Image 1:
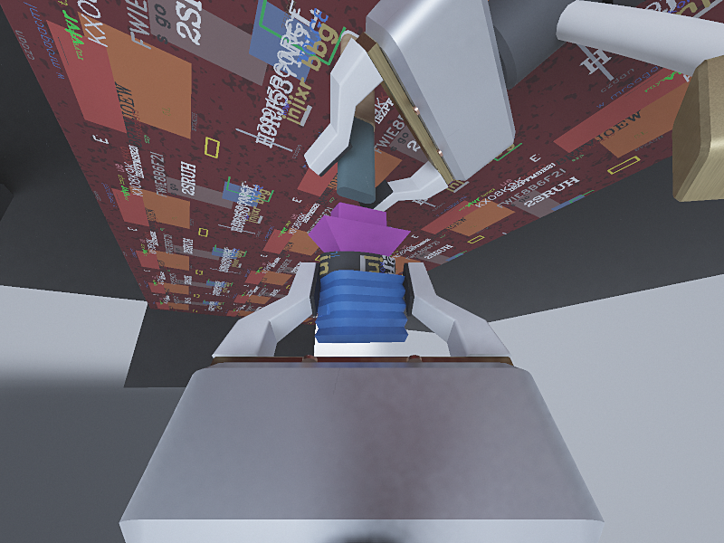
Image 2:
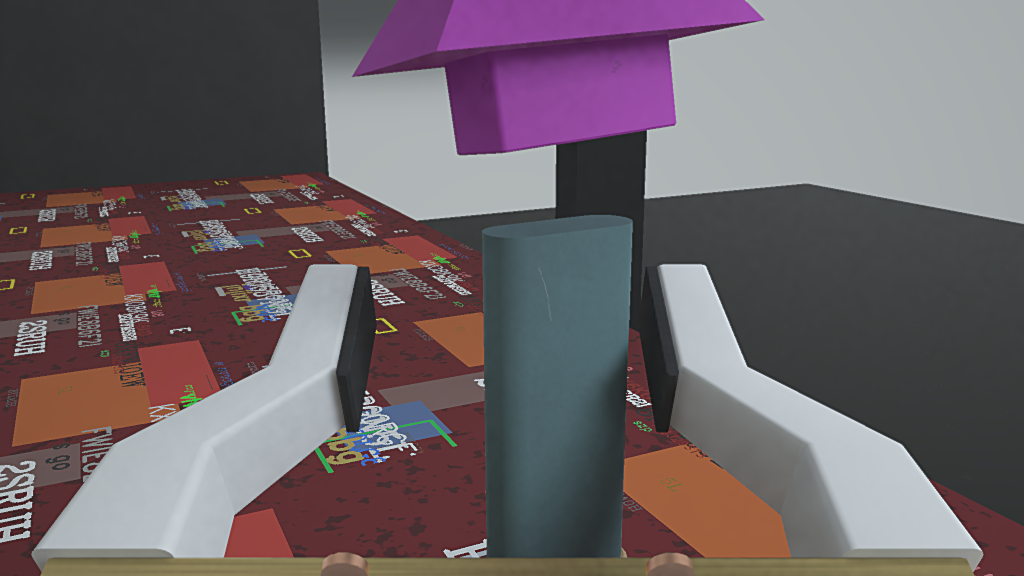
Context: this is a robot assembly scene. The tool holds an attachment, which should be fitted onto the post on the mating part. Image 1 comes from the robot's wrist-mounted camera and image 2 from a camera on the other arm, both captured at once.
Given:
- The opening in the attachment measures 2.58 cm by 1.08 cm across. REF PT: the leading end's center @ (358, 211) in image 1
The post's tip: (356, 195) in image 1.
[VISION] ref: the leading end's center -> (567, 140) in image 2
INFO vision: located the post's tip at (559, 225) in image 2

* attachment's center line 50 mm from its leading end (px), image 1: (359, 301)
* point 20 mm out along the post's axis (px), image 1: (356, 225)
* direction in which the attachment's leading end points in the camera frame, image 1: [-0.01, -0.97, 0.23]
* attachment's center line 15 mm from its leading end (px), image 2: (554, 28)
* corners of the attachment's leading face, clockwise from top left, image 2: (454, 156), (621, 129), (679, 125), (502, 153)
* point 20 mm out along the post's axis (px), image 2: (560, 83)
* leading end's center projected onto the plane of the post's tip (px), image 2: (566, 228)
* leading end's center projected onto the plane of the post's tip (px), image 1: (358, 193)
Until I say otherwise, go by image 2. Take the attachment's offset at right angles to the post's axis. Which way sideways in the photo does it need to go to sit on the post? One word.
left
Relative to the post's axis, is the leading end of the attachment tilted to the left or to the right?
right
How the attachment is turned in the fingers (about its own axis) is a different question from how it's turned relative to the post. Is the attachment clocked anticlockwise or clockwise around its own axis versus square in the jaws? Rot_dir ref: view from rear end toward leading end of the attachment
clockwise
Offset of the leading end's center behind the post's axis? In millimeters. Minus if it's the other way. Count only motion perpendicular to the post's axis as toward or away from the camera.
-2
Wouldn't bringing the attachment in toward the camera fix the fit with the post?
No
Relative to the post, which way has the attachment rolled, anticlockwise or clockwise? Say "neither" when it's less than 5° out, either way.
neither
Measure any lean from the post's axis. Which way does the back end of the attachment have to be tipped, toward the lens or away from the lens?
Toward the lens
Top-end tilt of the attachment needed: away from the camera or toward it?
The top end needs tilting 4° toward the camera.
